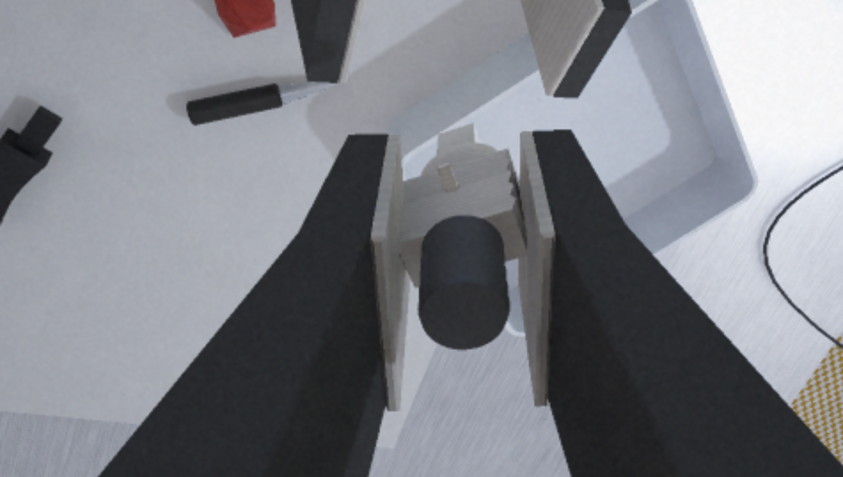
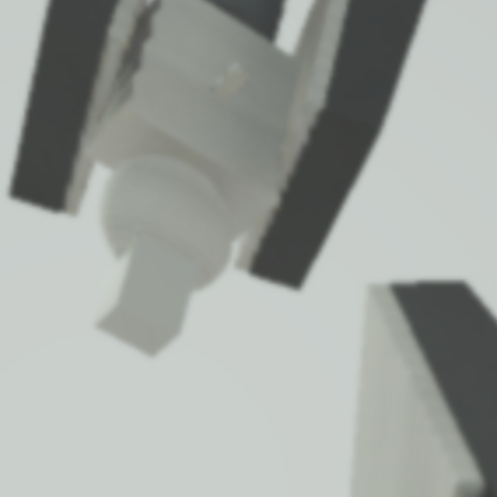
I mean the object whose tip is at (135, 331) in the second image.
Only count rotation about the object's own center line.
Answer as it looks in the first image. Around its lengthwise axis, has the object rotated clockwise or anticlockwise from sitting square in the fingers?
anticlockwise
